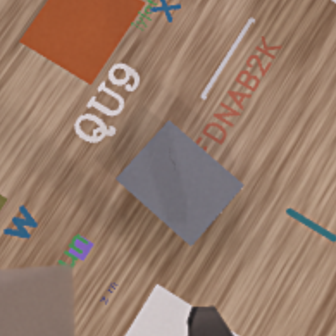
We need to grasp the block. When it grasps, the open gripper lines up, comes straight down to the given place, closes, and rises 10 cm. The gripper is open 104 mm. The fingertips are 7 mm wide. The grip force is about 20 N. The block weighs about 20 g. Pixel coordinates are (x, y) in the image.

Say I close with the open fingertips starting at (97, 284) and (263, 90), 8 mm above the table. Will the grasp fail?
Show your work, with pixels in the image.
Way in: clear.
The fingers overlap it by 11 mm from their tips.
Width at the pads: 30 mm
Once gripped, the pads press on it head-on.
Weight: about 20 g
Center of mass: (181, 184), 1 mm horizontally from the middle of where it's gripped
The pads can hold that.
Answer: No
